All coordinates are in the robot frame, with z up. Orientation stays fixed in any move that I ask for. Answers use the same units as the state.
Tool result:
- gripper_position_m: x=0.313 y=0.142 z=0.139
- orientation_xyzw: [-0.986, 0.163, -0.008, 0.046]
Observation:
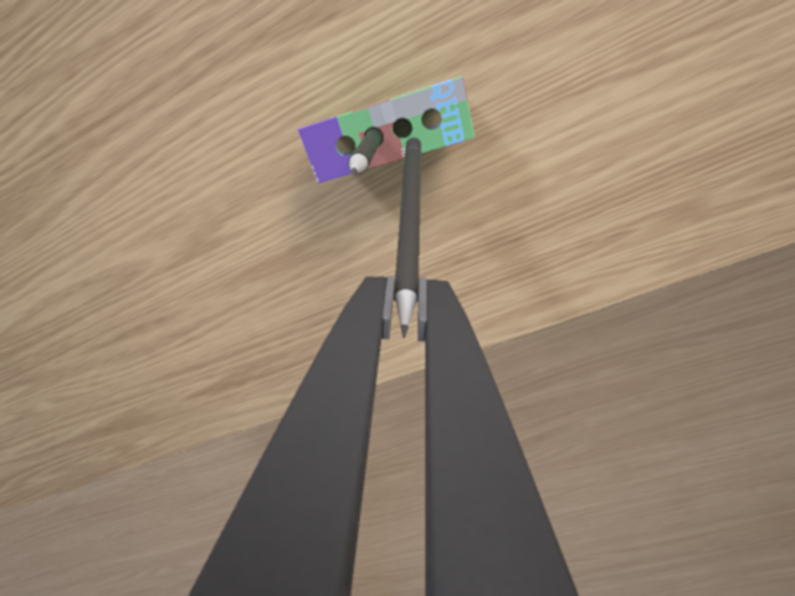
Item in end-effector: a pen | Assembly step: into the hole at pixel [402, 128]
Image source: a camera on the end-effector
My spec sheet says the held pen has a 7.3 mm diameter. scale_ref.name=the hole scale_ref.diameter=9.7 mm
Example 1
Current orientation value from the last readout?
[-0.986, 0.163, -0.008, 0.046]
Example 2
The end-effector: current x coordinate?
0.313 m
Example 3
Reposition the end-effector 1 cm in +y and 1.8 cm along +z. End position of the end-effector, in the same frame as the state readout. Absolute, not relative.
x=0.313 y=0.152 z=0.157
